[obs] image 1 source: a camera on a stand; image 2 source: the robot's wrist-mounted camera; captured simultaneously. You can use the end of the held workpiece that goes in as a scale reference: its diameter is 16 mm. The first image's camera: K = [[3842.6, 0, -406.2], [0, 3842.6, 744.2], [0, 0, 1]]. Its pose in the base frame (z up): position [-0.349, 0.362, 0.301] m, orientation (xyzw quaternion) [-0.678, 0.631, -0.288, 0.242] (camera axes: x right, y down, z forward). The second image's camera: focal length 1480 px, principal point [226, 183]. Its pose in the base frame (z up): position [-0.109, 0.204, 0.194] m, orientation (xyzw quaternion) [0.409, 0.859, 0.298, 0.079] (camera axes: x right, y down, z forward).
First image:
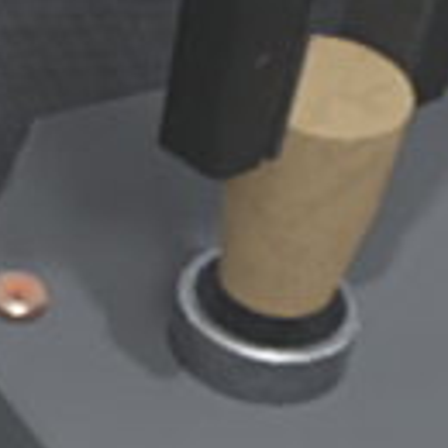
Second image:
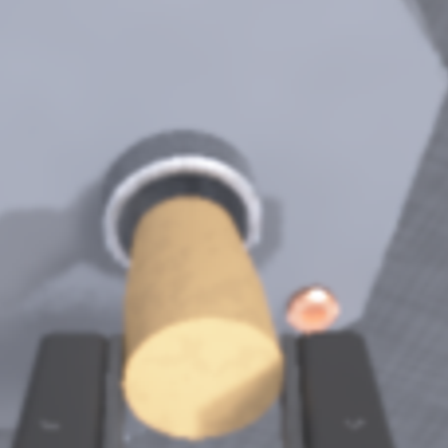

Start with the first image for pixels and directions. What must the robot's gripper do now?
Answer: It's lined up and straight, so guide it straight in.
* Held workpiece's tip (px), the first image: [275, 279]
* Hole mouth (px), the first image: [270, 297]
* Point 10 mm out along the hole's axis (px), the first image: [291, 221]
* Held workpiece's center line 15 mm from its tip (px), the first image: [307, 162]
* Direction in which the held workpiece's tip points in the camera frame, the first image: [-0.08, 0.69, 0.72]
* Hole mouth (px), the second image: [183, 226]
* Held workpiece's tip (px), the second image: [184, 239]
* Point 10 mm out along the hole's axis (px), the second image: [190, 278]
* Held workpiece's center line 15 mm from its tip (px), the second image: [196, 321]
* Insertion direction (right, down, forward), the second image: [-0.11, -0.58, 0.81]
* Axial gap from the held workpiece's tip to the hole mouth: 2.5 mm
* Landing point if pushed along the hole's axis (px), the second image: [183, 226]
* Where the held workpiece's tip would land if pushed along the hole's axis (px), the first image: [270, 297]
